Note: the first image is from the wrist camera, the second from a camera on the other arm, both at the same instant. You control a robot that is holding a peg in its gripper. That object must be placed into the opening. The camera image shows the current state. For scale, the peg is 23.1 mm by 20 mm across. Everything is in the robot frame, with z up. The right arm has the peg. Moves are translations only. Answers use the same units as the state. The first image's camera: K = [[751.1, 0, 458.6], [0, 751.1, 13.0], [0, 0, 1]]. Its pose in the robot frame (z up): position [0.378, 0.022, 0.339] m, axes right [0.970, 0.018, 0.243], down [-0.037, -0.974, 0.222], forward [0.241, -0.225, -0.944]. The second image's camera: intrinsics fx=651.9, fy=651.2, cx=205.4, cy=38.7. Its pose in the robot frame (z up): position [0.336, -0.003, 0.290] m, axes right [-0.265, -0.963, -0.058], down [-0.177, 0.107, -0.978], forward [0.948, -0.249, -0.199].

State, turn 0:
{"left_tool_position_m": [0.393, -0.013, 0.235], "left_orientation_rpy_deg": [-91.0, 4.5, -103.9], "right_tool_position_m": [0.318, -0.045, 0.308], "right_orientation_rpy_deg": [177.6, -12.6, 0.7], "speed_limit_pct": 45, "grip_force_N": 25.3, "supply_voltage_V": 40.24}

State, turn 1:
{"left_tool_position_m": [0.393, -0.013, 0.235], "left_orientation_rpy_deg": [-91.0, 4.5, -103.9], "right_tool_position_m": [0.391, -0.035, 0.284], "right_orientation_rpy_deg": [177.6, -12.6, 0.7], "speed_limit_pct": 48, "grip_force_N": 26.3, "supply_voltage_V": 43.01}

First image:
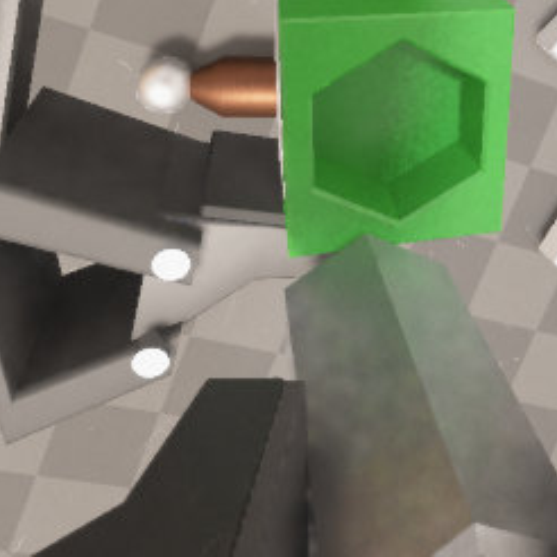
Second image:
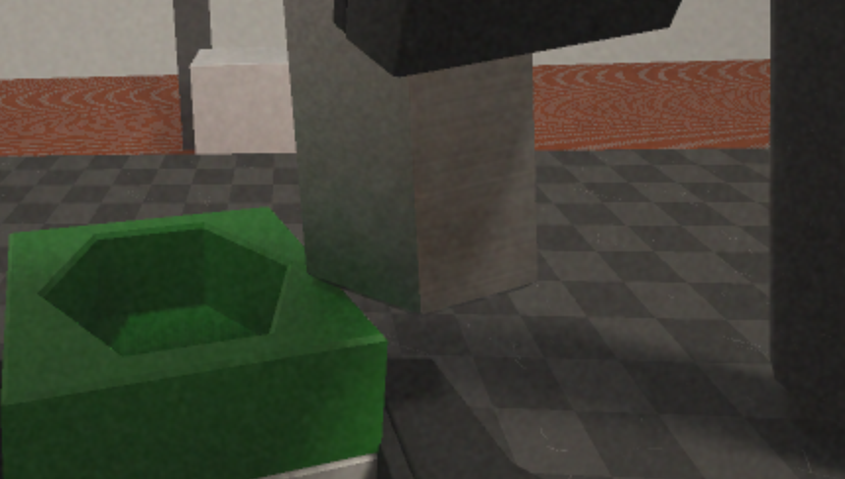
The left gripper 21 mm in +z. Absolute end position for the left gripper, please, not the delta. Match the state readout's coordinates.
[0.393, -0.013, 0.256]
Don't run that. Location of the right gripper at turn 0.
[0.318, -0.045, 0.308]
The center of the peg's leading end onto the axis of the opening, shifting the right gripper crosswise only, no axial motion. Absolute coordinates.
[0.395, -0.011, 0.286]
